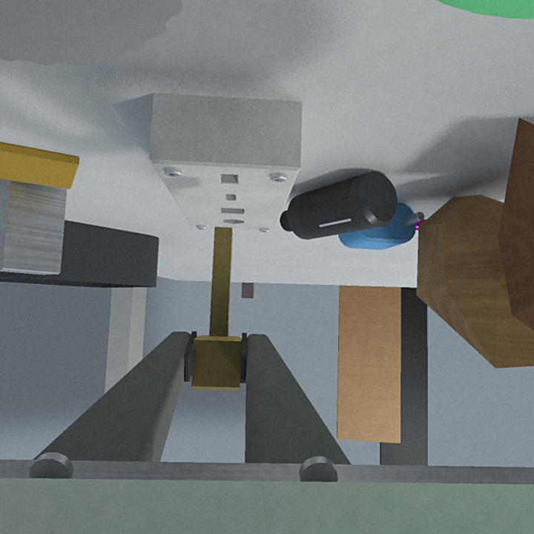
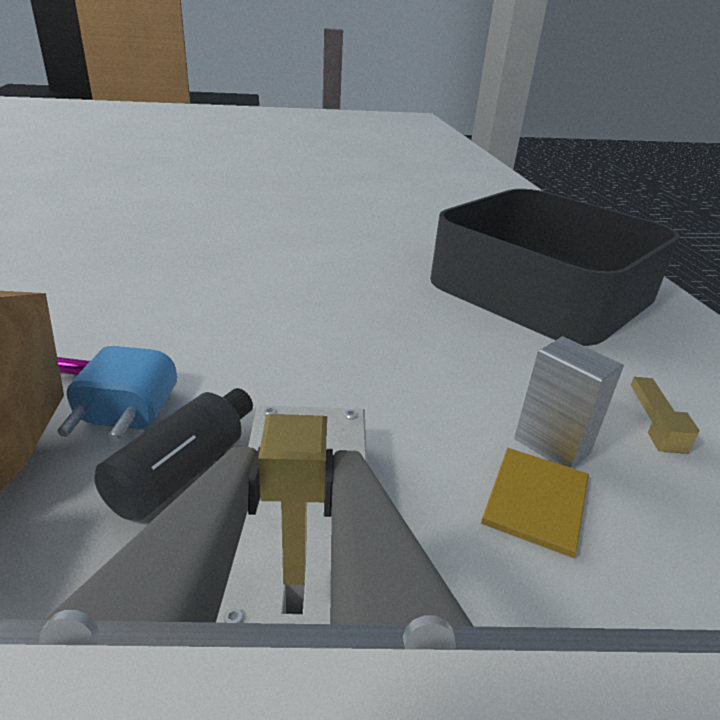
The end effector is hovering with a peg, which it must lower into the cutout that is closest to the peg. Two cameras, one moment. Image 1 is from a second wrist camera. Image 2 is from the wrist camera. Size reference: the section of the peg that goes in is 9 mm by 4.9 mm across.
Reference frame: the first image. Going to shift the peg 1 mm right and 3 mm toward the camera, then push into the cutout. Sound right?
Not yet. That move goes the wrong way. Tilt the peg's tail end 2° away from the camera, pivoting on its tip. Shift the peg 1 mm right and 3 mm away from the camera. Then push it straight in.
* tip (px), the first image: (224, 230)
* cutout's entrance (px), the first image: (228, 179)
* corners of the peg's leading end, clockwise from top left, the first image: (214, 226), (232, 227), (233, 234), (216, 233)
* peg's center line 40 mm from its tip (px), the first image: (217, 372)
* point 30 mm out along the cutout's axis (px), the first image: (224, 278)
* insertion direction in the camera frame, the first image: [0.03, -0.99, 0.10]
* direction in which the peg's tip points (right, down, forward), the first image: [0.03, -0.99, 0.14]
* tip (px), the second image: (295, 568)
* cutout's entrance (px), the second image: (294, 597)
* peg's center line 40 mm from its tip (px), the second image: (294, 447)
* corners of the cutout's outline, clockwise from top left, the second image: (285, 581), (305, 581), (302, 613), (282, 613)
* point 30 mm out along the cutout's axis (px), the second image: (293, 518)
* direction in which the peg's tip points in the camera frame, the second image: [-0.06, 0.82, 0.58]
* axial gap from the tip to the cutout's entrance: 16 mm
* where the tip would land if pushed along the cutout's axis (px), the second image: (295, 608)
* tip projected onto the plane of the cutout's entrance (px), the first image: (226, 175)
